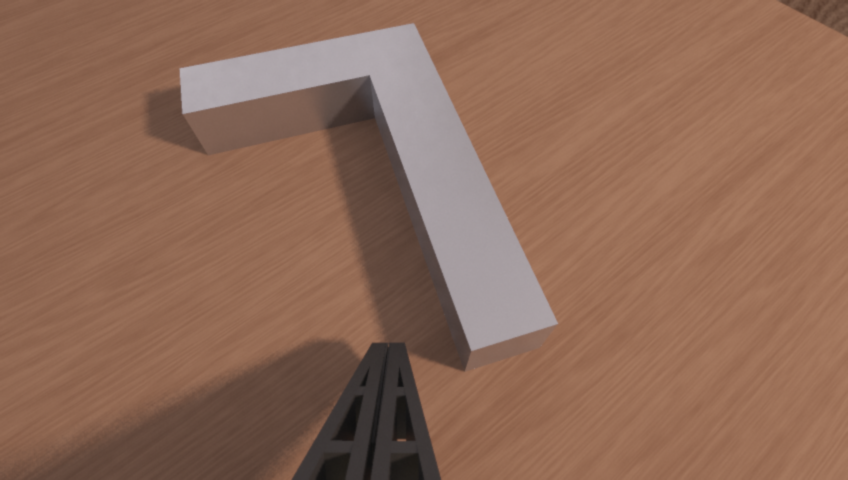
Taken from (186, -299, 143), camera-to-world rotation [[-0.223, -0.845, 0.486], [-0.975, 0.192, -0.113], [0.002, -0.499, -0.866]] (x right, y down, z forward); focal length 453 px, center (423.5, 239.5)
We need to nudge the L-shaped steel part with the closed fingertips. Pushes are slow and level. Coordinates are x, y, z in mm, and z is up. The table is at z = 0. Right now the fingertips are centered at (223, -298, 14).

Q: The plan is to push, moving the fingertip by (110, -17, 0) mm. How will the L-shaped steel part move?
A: It slides along with almost no turn.
